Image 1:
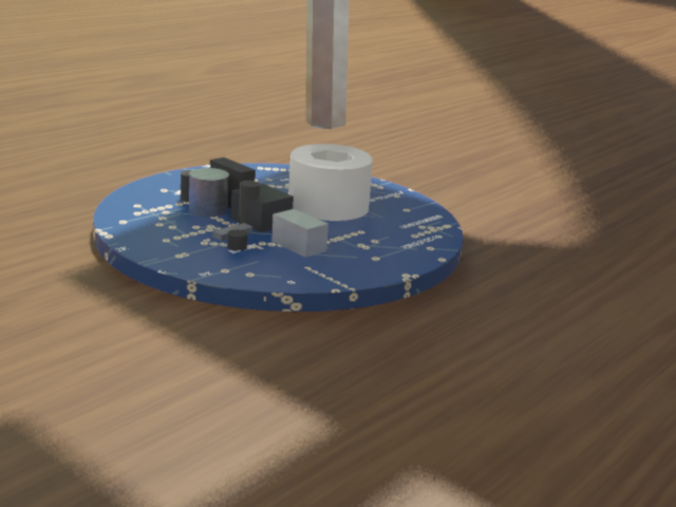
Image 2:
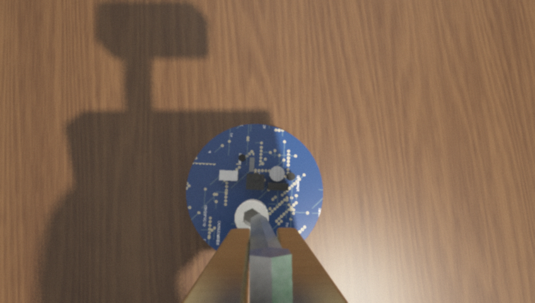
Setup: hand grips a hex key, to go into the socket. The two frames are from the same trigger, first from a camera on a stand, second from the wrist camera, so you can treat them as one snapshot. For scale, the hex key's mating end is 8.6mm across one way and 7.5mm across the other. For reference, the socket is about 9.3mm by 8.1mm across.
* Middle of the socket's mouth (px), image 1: [331, 154]
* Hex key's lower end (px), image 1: [325, 124]
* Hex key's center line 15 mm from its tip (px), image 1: [326, 52]
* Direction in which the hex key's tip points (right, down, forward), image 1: [-0.02, 0.93, 0.36]
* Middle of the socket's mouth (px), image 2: [251, 218]
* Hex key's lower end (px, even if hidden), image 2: [258, 222]
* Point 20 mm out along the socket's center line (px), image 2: [249, 224]
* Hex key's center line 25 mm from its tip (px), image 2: [260, 230]
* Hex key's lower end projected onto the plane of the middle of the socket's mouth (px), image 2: [258, 220]
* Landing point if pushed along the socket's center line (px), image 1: [323, 149]
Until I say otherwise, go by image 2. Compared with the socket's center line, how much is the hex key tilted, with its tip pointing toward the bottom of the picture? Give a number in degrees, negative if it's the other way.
+1
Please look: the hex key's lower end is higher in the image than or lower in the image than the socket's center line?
Lower
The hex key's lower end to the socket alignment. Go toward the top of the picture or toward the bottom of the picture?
Up
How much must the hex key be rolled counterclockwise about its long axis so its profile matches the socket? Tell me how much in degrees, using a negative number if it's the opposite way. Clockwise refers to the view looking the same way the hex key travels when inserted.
-3
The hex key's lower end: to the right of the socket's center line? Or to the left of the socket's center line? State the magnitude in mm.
3.5 mm right
